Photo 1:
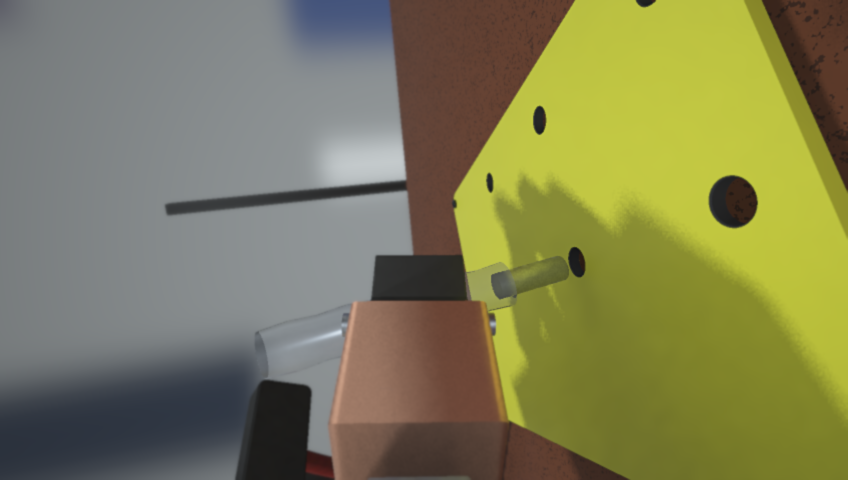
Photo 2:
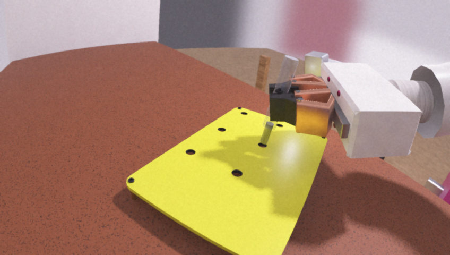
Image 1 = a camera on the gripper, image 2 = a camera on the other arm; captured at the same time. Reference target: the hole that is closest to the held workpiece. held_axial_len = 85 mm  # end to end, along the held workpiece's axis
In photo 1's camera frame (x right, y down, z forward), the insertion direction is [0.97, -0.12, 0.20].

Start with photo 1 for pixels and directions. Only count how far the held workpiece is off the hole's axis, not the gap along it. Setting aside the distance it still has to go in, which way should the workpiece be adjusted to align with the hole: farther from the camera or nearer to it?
Nearer
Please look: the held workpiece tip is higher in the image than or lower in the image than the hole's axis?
Lower
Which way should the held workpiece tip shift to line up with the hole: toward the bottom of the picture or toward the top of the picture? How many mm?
0.9 mm up
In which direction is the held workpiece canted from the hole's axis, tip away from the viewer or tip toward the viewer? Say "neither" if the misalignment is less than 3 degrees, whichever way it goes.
neither
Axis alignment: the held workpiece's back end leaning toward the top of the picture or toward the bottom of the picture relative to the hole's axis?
Down
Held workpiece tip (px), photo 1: (561, 267)
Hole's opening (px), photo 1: (576, 262)
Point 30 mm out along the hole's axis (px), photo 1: (480, 276)
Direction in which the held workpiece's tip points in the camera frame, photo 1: [0.94, -0.23, 0.23]
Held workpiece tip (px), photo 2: (263, 141)
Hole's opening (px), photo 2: (262, 144)
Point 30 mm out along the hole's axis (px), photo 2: (268, 117)
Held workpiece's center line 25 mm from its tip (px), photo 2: (271, 120)
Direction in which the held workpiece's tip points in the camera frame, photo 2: [-0.20, 0.83, 0.52]
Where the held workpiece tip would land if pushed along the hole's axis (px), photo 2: (262, 145)
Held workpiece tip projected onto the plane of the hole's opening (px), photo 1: (575, 265)
